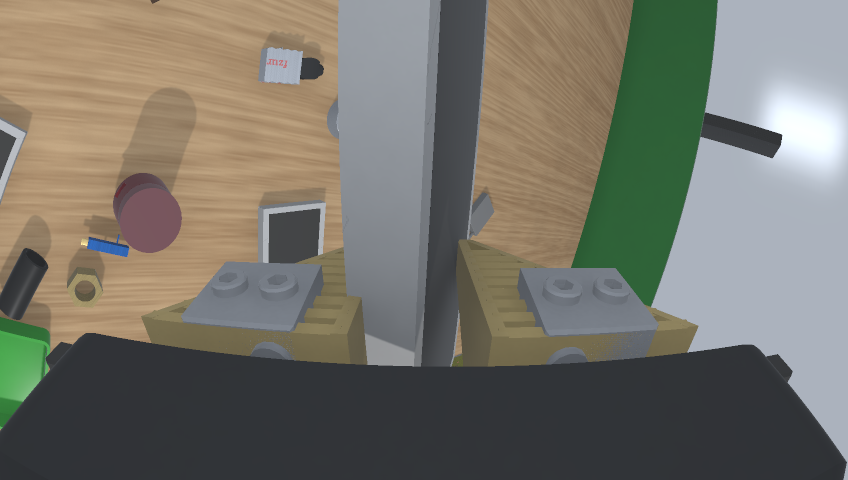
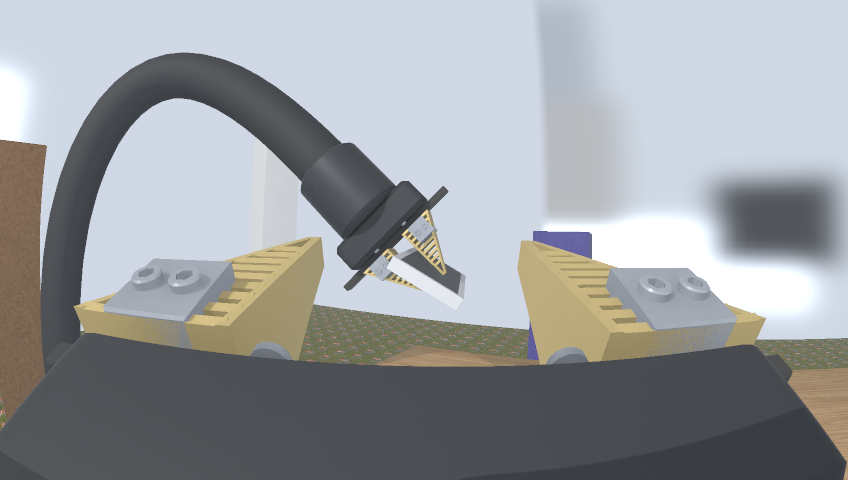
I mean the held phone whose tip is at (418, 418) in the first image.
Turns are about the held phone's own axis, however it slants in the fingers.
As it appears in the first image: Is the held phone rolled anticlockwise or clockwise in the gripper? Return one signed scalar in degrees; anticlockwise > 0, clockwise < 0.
-14

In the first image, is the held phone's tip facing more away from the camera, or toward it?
Away

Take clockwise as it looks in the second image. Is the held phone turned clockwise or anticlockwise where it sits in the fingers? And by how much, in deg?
14° anticlockwise

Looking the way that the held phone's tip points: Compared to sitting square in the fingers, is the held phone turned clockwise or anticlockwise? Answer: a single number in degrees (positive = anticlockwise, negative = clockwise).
-14
